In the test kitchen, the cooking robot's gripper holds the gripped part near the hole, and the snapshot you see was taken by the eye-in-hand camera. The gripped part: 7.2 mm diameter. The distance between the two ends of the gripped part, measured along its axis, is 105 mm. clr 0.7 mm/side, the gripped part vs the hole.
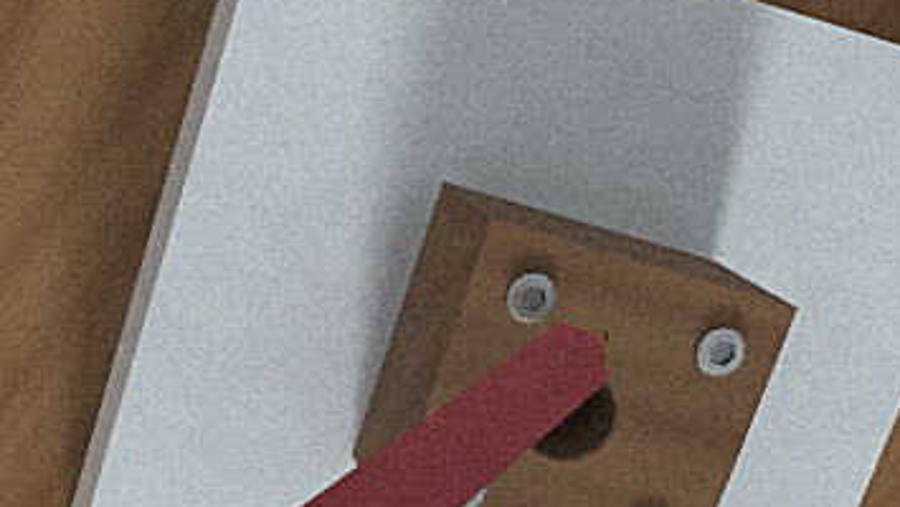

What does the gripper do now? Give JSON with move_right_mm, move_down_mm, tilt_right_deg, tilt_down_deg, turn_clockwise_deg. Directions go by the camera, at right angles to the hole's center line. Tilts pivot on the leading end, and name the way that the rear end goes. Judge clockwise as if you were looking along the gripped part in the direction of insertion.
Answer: {"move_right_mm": -1.5, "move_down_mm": 8.1, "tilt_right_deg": 30, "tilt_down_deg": -1, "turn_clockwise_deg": 0}
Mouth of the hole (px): (569, 413)
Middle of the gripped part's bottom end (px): (603, 335)
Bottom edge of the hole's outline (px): (565, 459)
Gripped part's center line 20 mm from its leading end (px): (534, 390)
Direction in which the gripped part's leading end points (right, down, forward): [0.48, -0.31, 0.82]
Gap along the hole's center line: 4.1 mm
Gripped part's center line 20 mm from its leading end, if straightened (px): (671, 391)
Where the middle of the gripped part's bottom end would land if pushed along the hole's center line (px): (592, 325)
